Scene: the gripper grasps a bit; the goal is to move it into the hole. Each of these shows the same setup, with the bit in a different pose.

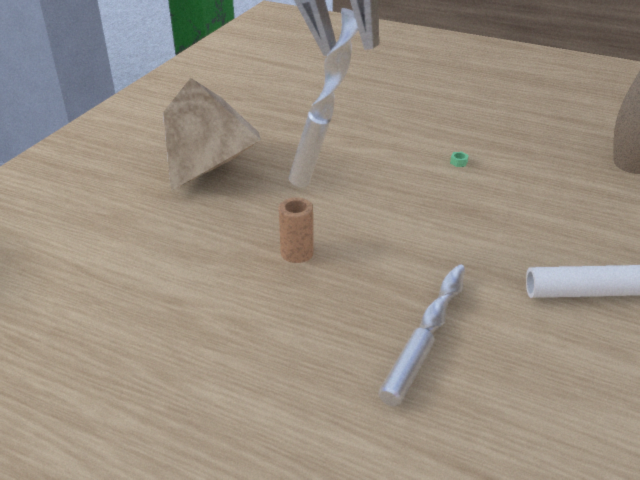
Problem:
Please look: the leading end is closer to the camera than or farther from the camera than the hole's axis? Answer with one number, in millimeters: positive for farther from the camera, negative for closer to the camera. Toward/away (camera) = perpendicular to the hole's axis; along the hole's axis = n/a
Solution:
-8.4
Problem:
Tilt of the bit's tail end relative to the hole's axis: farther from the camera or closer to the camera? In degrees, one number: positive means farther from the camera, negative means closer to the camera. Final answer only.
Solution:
-11
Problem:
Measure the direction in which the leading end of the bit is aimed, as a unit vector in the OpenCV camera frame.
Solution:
[-0.25, 0.65, 0.72]
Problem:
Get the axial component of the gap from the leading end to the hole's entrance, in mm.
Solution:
20.0 mm

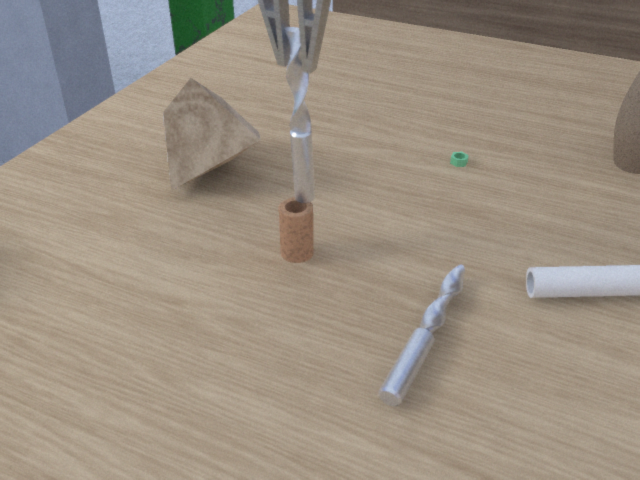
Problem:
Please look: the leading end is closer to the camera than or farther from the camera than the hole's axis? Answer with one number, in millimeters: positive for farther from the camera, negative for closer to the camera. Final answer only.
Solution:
+6.3
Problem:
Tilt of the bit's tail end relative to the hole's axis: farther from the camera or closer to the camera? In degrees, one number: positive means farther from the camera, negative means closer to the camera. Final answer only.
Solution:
-3
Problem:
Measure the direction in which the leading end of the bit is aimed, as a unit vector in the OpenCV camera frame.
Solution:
[0.04, 0.76, 0.65]
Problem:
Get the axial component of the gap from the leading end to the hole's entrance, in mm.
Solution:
0.4 mm

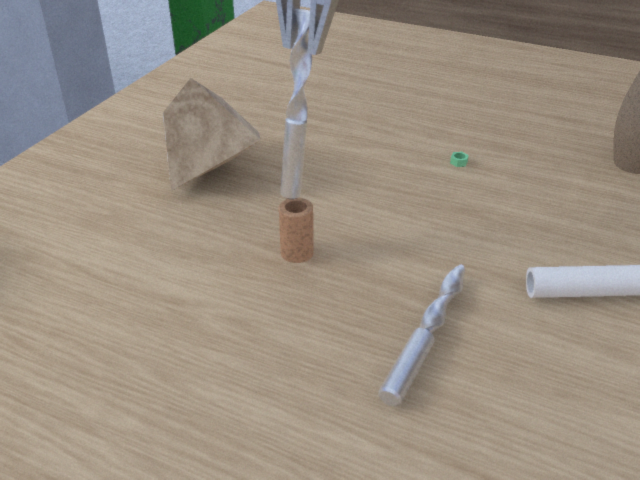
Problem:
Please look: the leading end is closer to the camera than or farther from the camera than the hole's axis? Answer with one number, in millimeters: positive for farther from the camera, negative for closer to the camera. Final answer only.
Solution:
+2.6
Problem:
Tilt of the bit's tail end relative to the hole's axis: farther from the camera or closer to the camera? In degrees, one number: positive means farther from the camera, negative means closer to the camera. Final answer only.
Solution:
+8
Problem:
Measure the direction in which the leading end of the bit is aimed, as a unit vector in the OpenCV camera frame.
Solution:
[-0.09, 0.87, 0.49]
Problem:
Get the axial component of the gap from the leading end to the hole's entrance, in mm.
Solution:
4.7 mm

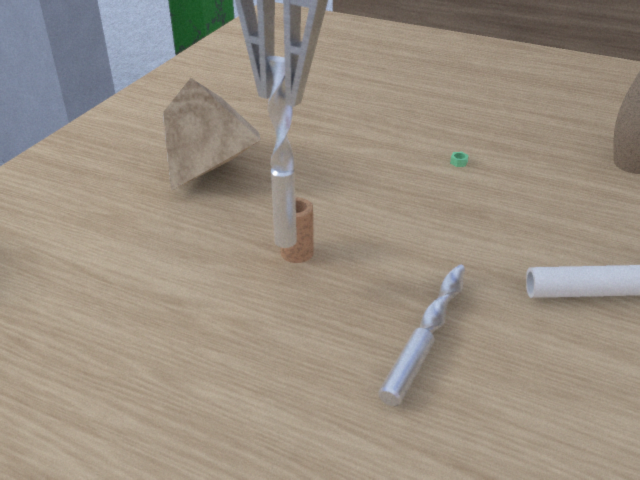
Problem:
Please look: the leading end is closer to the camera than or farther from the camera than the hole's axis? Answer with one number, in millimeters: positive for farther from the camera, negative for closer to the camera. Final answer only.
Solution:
-29.9
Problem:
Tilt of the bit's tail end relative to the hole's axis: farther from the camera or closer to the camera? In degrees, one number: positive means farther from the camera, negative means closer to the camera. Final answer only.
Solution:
0
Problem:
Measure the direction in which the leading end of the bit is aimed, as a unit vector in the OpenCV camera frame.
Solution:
[0.00, 0.80, 0.60]
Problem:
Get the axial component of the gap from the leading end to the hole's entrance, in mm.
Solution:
0.8 mm

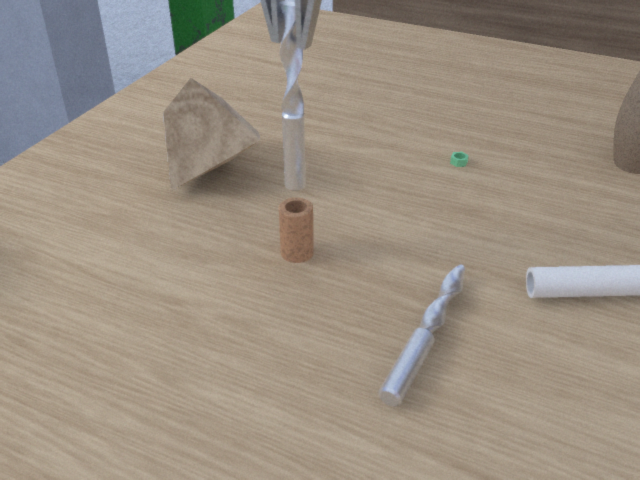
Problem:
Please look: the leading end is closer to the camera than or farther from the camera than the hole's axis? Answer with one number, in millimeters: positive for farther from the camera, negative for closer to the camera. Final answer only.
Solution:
0.0
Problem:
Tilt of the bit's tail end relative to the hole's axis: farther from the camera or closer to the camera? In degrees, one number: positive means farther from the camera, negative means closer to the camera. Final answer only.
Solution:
0
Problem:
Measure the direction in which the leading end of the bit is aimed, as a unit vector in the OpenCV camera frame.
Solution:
[0.00, 0.80, 0.60]
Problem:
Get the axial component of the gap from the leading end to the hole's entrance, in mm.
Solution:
11.6 mm

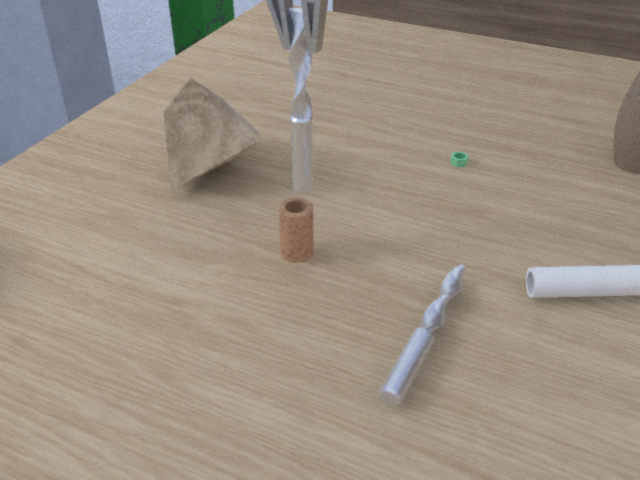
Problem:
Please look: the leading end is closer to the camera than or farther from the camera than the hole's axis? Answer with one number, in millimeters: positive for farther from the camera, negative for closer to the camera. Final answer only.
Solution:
+5.3
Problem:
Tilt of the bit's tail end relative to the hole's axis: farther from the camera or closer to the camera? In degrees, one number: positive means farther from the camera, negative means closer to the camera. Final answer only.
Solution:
0
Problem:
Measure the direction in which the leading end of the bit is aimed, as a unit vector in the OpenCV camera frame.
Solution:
[0.00, 0.80, 0.60]
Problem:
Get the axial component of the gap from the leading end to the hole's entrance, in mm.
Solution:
7.0 mm

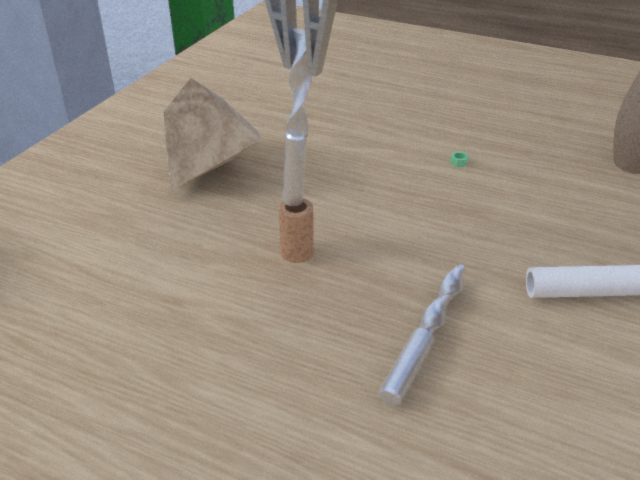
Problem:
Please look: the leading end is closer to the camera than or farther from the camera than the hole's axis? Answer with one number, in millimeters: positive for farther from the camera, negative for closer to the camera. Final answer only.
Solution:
+3.7
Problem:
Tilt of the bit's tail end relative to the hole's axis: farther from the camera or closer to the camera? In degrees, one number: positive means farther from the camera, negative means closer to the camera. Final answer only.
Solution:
-3
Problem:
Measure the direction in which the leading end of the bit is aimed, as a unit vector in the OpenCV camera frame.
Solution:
[-0.07, 0.76, 0.64]
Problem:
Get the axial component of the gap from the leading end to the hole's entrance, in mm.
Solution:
0.5 mm

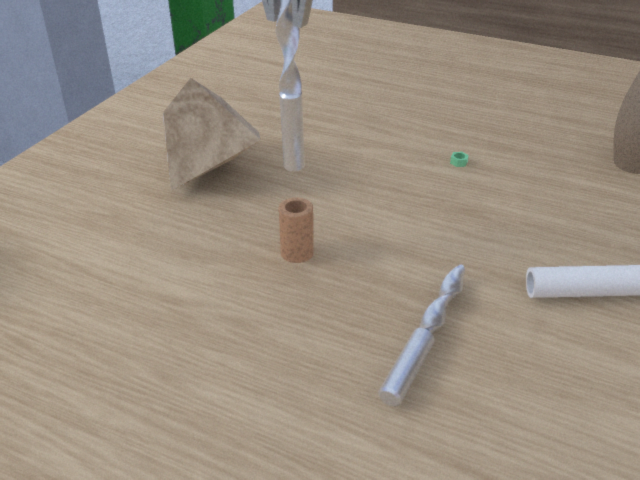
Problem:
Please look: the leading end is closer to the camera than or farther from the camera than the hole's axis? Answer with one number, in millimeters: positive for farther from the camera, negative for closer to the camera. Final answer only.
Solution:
+3.8
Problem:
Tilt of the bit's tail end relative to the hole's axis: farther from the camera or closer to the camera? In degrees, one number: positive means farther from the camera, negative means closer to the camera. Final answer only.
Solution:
-1
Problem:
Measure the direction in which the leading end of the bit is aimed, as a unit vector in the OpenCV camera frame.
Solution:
[0.02, 0.78, 0.62]
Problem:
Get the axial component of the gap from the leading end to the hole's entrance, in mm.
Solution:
20.2 mm
